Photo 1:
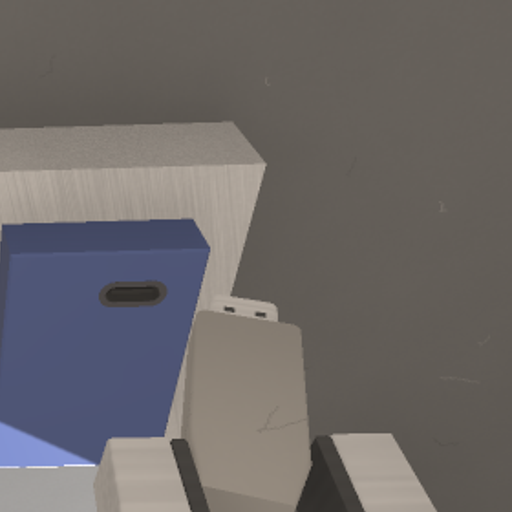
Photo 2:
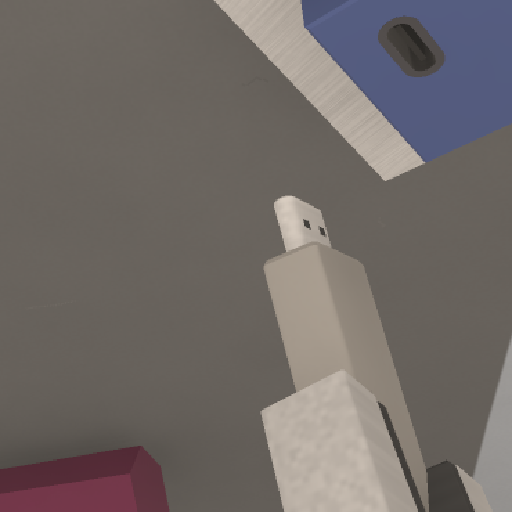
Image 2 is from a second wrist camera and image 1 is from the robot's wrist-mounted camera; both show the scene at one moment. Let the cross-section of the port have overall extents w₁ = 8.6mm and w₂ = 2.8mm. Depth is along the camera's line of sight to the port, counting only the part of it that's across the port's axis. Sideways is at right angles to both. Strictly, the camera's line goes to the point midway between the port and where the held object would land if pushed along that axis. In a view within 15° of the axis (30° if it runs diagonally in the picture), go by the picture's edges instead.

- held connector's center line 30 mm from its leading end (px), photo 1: [242, 463]
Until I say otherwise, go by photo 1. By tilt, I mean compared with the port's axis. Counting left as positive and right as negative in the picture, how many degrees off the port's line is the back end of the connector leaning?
16.3°
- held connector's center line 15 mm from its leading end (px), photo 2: [331, 328]
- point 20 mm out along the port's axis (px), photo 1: [169, 375]
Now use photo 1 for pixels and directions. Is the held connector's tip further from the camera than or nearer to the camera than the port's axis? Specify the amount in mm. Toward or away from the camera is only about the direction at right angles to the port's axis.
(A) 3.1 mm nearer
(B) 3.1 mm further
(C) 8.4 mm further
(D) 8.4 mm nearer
D
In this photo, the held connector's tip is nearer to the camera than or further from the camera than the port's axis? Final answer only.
nearer
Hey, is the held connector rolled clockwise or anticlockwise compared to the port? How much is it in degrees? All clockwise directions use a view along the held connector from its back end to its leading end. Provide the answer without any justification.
clockwise, 0.6°
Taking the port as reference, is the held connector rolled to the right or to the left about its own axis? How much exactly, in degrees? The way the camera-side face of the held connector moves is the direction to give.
right, 0.6°
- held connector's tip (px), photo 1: [242, 305]
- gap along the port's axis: 22.3 mm
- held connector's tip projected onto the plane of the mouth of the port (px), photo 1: [190, 218]
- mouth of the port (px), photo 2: [411, 47]
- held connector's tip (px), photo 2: [297, 206]
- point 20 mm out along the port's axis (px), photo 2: [438, 167]
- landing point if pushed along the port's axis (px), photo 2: [282, 74]
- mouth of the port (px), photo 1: [132, 294]
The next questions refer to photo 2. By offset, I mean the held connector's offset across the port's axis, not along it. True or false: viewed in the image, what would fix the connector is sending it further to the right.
True
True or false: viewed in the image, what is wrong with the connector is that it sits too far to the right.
False
